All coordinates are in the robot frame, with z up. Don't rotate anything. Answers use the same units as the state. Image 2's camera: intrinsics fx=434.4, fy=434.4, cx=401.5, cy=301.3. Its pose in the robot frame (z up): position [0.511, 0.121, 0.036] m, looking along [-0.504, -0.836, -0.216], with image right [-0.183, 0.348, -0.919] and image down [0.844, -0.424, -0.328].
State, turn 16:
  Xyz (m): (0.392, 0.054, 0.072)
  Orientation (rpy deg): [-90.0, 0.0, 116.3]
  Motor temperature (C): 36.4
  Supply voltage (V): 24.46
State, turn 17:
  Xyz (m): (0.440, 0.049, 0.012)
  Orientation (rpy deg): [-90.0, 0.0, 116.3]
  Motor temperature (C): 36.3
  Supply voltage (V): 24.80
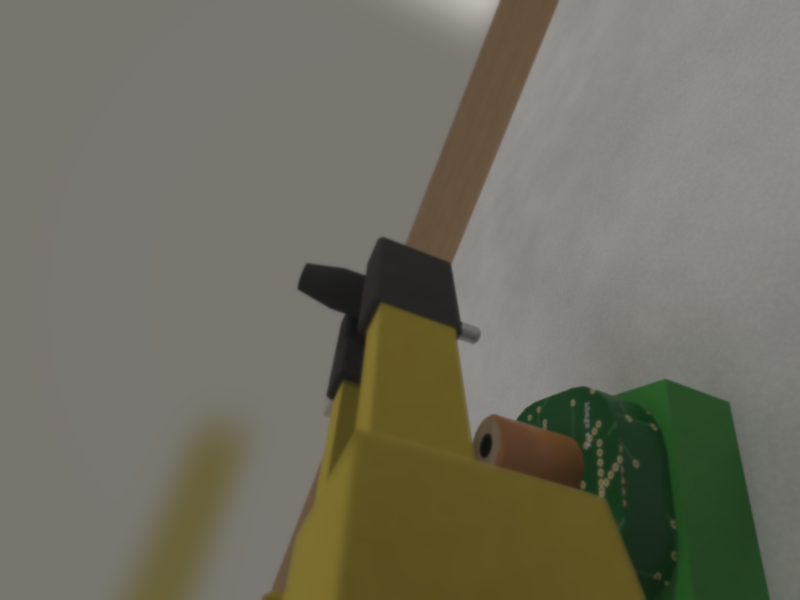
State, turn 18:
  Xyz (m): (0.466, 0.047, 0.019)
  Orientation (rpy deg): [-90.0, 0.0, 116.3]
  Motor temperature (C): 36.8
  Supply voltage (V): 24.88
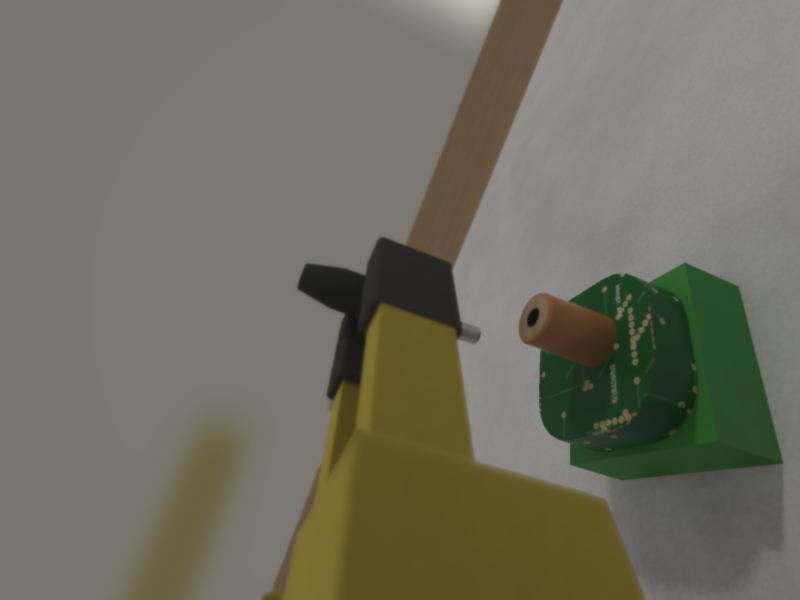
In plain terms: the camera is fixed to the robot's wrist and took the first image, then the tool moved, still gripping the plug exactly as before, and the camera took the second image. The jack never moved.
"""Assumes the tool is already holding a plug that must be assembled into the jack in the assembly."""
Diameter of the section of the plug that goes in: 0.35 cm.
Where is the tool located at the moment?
(0.466, 0.047, 0.019)
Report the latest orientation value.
[-90.0, 0.0, 116.3]
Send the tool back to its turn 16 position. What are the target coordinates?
(0.392, 0.054, 0.072)
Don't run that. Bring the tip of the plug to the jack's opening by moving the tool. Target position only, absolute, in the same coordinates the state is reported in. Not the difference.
(0.461, 0.053, 0.011)
